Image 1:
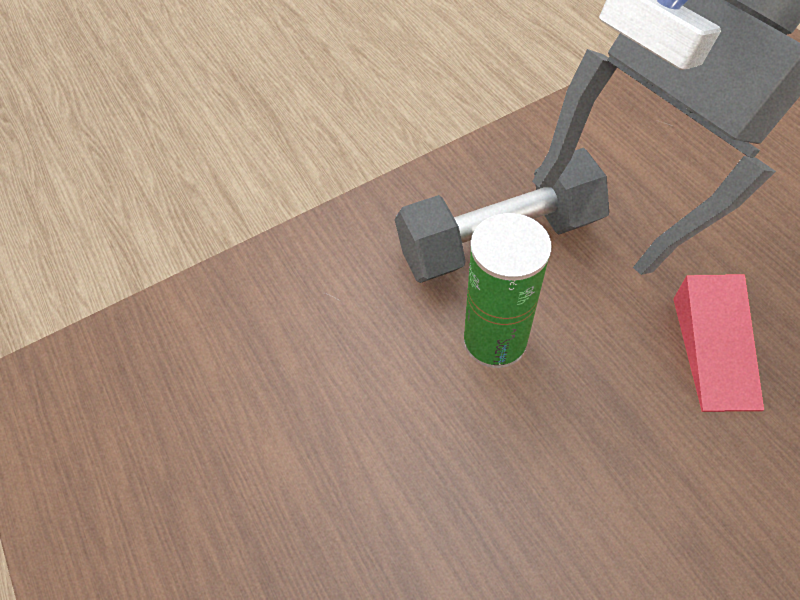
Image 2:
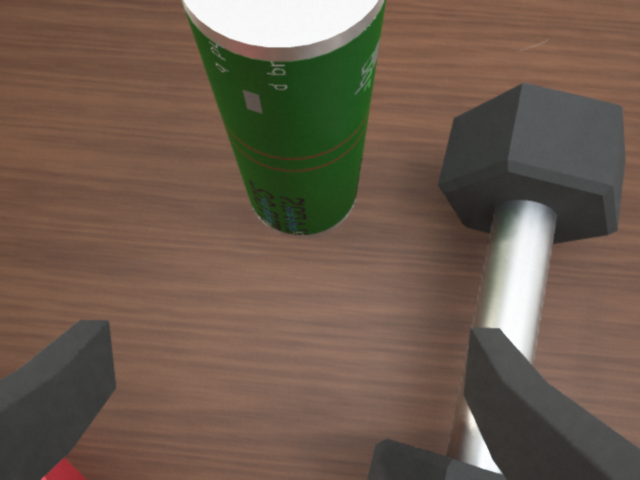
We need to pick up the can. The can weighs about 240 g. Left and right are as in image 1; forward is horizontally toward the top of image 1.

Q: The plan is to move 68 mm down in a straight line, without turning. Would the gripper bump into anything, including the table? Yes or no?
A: Yes
